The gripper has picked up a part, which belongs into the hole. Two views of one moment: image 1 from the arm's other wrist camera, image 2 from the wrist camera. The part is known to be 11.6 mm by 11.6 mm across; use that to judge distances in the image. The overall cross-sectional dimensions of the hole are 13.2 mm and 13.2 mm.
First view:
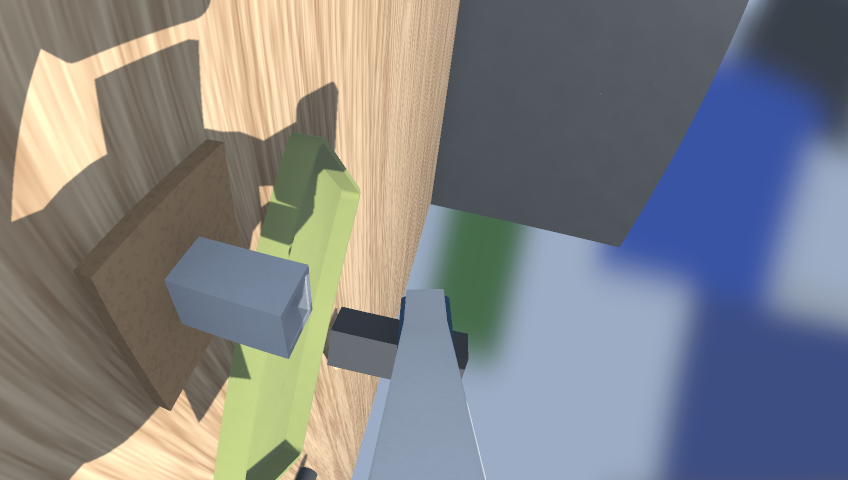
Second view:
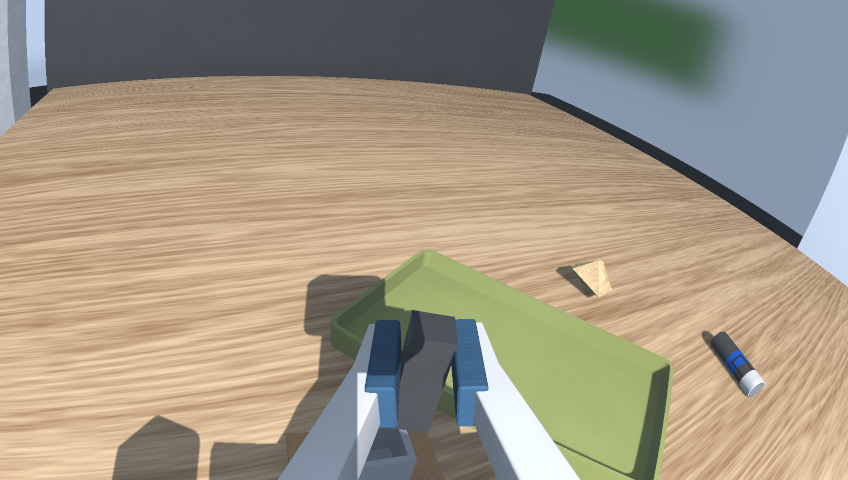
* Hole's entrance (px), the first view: [298, 312]
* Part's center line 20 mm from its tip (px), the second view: [422, 369]
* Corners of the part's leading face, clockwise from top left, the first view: [341, 306], [337, 340], [327, 365], [330, 329]
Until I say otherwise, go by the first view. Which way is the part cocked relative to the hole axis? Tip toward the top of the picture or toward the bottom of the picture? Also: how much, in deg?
1° down
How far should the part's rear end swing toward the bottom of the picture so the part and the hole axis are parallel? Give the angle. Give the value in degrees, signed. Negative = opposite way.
1
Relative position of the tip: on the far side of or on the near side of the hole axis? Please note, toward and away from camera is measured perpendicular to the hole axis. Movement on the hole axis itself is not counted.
Far side
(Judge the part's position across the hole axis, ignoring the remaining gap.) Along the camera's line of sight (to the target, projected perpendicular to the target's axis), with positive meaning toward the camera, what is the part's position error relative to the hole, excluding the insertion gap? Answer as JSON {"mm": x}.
{"mm": -7}
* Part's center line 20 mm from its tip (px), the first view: [407, 351]
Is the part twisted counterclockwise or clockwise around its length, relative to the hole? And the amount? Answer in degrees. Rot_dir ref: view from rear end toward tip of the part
18° clockwise
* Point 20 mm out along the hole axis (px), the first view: [373, 332]
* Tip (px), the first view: [334, 335]
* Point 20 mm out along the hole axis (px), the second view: [389, 401]
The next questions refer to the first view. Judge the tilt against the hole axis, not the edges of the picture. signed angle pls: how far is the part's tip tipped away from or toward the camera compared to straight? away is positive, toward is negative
-4°
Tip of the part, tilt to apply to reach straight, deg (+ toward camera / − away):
-4°
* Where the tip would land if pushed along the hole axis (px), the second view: [404, 432]
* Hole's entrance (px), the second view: [381, 439]
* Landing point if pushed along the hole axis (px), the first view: [302, 326]
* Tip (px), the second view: [408, 415]
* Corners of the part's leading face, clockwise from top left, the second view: [390, 399], [427, 404], [428, 433], [388, 427]
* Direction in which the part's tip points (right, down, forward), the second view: [-0.20, 0.88, 0.43]
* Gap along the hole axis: 9 mm
